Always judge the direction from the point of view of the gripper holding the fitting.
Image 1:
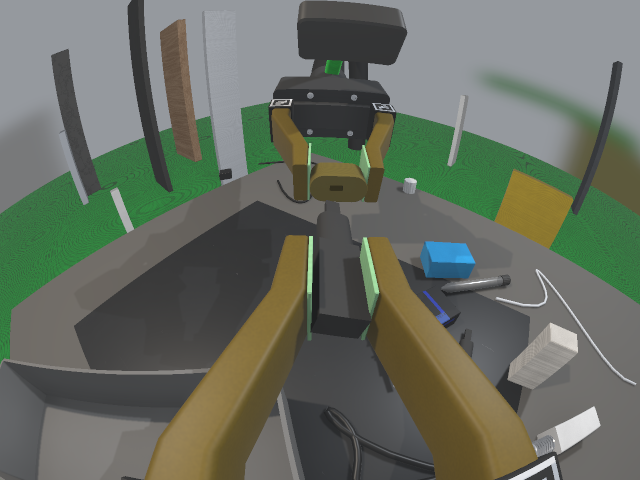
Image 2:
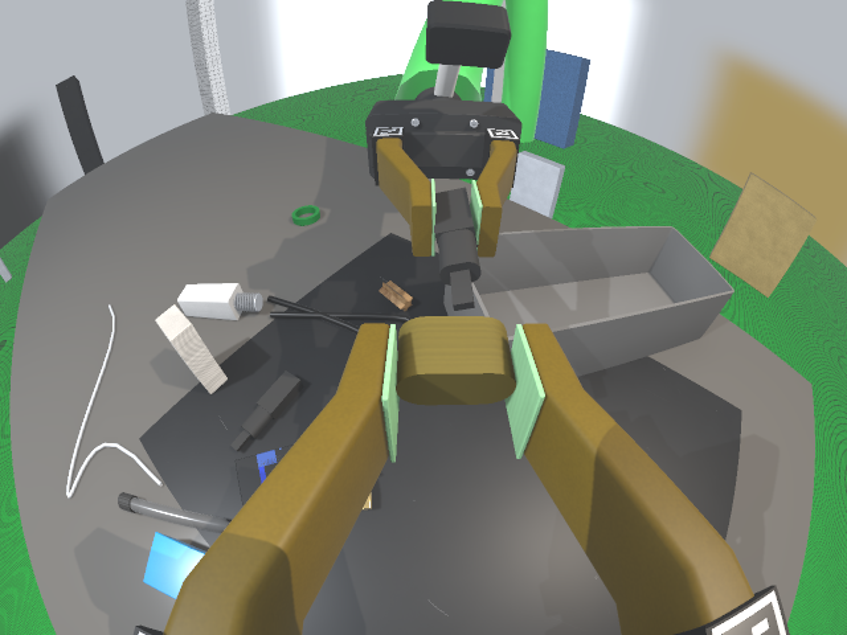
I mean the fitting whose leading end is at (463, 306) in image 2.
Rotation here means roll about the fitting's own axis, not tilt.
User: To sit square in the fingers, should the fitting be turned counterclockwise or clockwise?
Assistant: Counterclockwise
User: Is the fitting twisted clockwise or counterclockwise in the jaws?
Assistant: Clockwise
